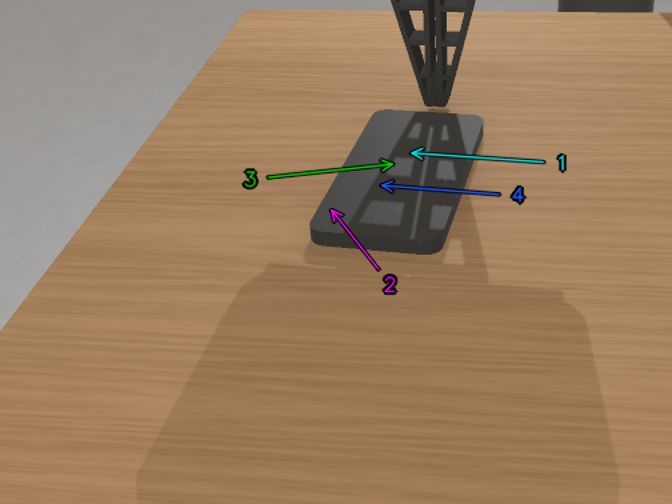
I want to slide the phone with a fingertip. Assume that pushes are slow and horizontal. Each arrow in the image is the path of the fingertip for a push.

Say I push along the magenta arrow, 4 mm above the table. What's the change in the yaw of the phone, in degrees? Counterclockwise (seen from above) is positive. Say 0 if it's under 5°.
-17
